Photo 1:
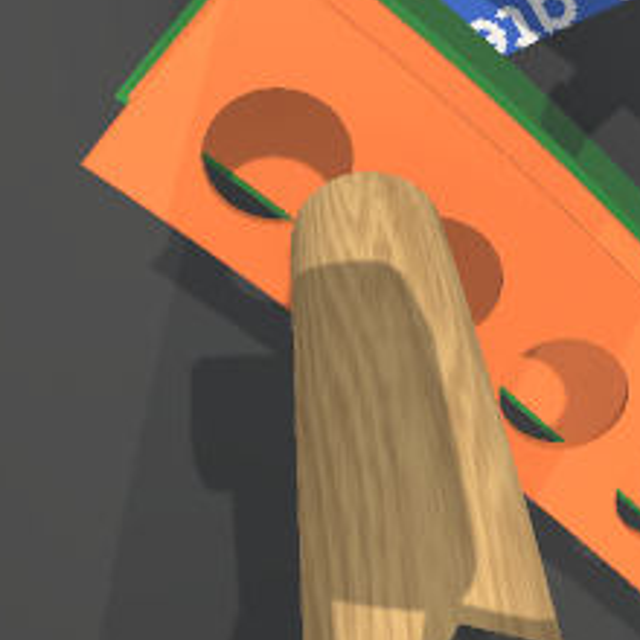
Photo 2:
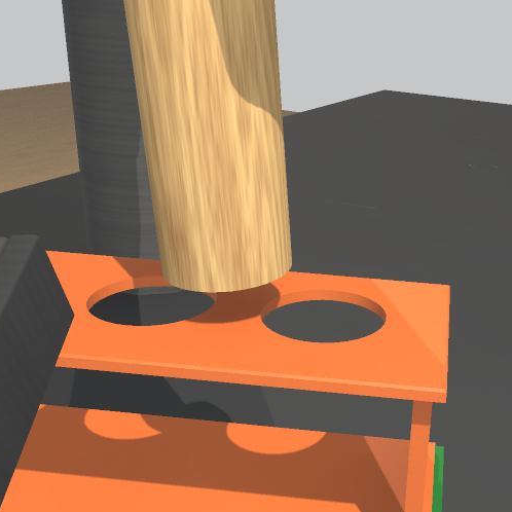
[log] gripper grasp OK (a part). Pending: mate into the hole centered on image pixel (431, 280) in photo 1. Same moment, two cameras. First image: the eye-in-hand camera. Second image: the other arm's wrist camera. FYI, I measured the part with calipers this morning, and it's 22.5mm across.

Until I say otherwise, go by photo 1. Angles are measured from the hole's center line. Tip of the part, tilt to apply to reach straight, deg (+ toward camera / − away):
-2°

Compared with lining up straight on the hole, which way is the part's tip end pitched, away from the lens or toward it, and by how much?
Toward the lens, 2°

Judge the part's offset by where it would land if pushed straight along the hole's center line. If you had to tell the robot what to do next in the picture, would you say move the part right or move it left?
I'd say move it right.

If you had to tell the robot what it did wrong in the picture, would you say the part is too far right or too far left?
I'd say it's too far left.

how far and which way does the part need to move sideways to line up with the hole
9.3 mm right

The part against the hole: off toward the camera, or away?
toward the camera

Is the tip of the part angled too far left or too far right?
Too far left

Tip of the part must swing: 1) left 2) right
2
